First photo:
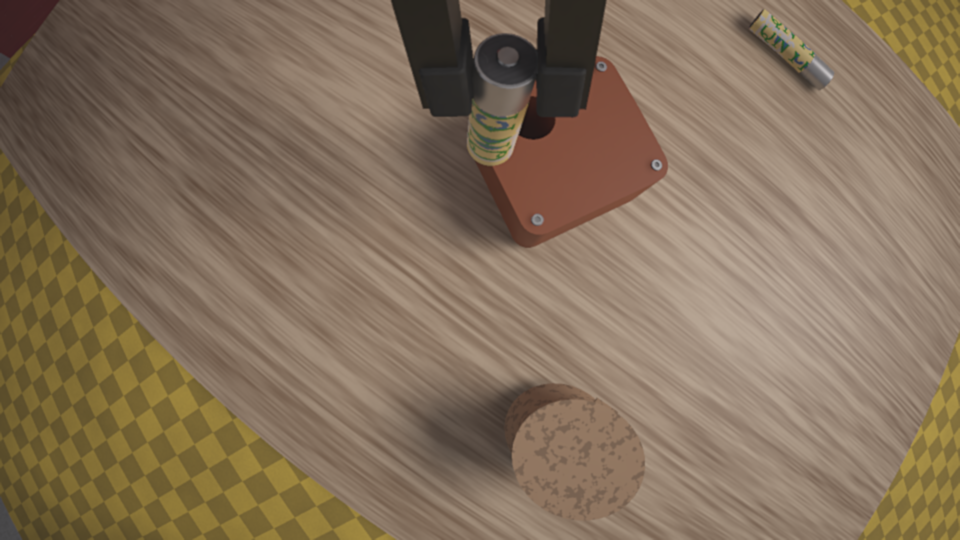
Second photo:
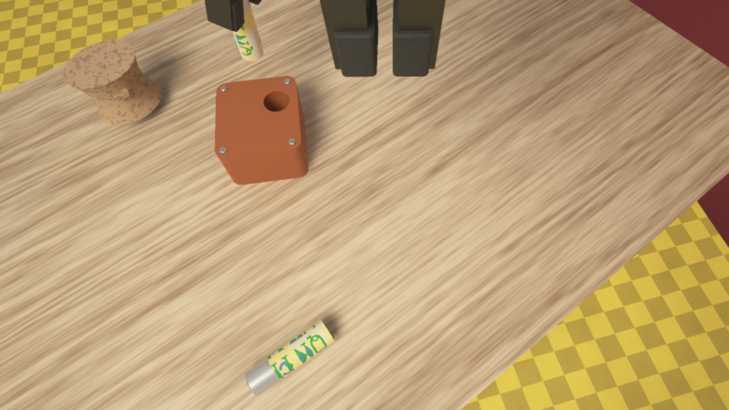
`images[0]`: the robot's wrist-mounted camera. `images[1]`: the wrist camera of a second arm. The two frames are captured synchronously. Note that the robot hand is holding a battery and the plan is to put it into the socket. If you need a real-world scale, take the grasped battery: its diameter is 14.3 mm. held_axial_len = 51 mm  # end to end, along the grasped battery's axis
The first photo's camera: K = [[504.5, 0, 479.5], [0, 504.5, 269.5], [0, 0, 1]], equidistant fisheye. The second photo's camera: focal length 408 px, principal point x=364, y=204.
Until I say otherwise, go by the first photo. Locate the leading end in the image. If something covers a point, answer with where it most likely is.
x=490, y=144
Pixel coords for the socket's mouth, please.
x=532, y=117
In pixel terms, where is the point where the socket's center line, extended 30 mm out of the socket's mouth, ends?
x=543, y=80
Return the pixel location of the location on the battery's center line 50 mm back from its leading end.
x=507, y=58
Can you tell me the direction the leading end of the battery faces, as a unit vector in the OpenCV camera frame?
[-0.05, 0.13, 0.99]
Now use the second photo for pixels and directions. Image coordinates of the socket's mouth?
x=276, y=101
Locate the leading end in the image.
x=252, y=52
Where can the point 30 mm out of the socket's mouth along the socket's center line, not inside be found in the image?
x=265, y=67
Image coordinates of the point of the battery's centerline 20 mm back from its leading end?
x=244, y=28
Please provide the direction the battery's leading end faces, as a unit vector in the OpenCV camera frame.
[-0.02, 0.38, 0.93]
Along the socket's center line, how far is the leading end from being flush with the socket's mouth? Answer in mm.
22.0 mm
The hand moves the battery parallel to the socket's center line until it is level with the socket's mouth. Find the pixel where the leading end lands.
x=260, y=77
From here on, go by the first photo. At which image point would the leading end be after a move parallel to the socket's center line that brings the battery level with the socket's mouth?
x=488, y=164
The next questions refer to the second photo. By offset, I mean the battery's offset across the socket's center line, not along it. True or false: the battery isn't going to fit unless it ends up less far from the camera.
True
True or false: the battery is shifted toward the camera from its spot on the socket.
False
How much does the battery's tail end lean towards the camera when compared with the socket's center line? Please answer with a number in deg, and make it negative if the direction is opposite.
3
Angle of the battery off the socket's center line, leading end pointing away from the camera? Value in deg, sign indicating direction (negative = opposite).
3
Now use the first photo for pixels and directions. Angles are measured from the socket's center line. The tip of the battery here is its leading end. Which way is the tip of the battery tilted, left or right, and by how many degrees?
Left, 2 degrees
